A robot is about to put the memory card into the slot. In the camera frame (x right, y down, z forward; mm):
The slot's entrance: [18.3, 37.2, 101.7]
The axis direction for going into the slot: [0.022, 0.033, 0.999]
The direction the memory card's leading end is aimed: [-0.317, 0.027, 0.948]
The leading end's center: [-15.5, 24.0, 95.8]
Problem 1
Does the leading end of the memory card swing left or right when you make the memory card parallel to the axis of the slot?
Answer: right
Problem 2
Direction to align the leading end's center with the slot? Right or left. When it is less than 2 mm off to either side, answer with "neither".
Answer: right
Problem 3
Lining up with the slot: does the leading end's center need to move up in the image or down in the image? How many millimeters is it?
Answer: 13 mm down
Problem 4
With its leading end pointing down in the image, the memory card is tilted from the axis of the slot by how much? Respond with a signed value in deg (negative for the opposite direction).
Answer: 0
